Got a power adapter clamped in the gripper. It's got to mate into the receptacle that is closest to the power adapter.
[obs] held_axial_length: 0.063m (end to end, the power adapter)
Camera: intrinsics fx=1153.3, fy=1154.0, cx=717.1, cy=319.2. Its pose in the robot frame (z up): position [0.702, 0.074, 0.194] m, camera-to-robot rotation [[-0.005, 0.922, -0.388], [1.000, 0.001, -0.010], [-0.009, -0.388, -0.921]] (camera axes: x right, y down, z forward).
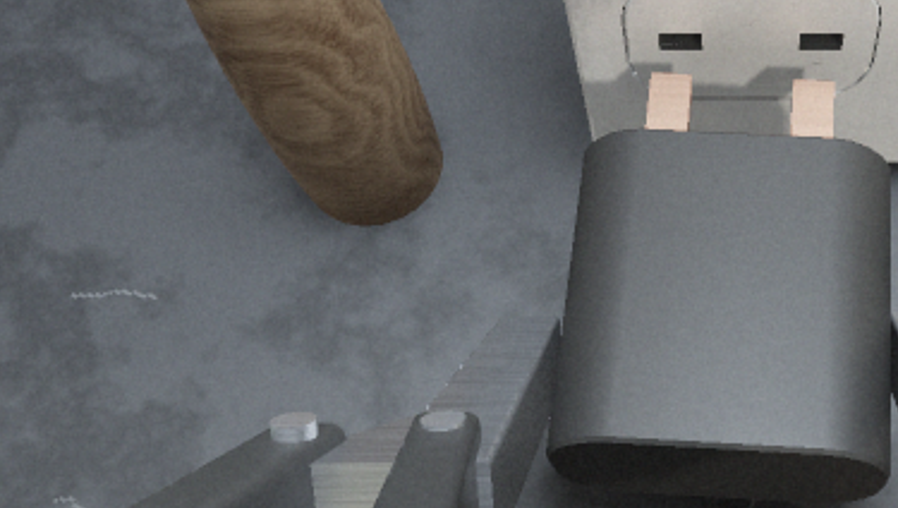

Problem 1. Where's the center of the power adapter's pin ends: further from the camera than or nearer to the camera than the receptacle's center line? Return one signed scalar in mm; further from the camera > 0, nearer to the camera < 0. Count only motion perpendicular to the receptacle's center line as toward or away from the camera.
2.3
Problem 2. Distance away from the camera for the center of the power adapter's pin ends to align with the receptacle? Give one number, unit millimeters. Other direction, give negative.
-2.3
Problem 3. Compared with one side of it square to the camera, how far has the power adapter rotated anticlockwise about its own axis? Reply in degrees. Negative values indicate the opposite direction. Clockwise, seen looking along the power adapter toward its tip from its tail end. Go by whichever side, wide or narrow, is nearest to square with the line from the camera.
2
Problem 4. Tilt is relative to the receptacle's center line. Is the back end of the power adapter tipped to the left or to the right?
left
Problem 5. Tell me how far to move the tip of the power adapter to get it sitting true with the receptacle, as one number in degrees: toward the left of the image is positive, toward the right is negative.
3°
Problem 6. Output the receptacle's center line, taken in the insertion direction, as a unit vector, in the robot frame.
[-1.00, 0.00, 0.00]
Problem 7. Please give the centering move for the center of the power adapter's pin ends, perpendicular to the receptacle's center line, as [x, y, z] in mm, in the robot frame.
[0.0, 1.3, 2.3]
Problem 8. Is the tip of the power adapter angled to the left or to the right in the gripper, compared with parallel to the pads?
Right
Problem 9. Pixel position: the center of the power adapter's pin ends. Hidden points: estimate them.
(742, 82)
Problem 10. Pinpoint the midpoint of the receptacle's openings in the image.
(750, 42)
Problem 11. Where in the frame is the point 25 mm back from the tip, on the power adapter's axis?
(733, 222)
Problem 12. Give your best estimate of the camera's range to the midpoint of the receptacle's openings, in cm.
18.6 cm
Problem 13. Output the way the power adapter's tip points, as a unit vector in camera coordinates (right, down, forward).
[0.06, -0.91, 0.41]
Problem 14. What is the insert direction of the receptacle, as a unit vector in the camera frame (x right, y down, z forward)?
[0.00, -0.92, 0.39]
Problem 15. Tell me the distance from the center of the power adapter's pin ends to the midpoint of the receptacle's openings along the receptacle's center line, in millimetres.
5.9
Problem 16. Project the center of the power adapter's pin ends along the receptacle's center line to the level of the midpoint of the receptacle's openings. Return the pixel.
(742, 50)
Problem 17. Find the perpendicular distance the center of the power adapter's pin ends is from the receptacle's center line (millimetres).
2.6
